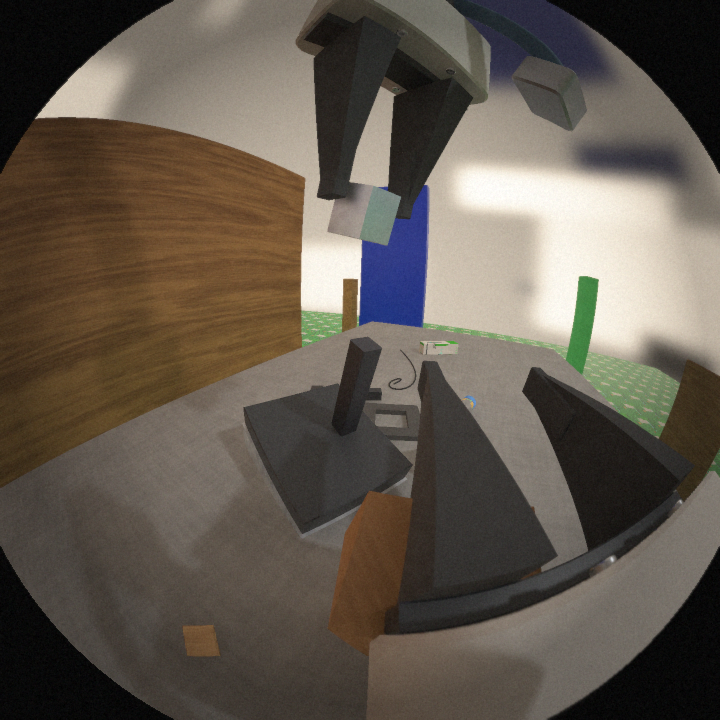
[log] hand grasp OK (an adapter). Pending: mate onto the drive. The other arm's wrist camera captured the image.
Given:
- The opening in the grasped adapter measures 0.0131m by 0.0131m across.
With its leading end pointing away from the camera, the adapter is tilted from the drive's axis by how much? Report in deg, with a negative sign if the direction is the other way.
-3

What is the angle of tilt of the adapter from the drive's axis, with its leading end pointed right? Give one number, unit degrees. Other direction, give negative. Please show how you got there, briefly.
Leading end at (356, 237)
20 mm back along its center line: (366, 197)
If it were straight, that would be at (365, 197)
The difference has a component of 0.8 px right
At about 2.2 px/mm, that's 0.8 / 2.2 = 0.4 mm
Its back end leans asin(0.4 / 20) = 1° that way, so its leading end points left
=> -1

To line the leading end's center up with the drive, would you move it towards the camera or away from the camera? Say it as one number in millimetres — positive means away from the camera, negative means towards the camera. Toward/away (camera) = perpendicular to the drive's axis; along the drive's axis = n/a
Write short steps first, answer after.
Leading end at (356, 237), drive at (366, 343)
Gap along the axis ≈ 50.5 mm
Pushed straight on, it lands at (336, 331)
Its miss has a component of 5.0 px away from the camera
Scale that way ≈ 0.86 px/mm
Offset = 5.0 / 0.86 = 5.8 mm
=> -5.8

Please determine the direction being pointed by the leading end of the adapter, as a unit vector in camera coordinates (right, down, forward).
[-0.24, 0.85, 0.47]
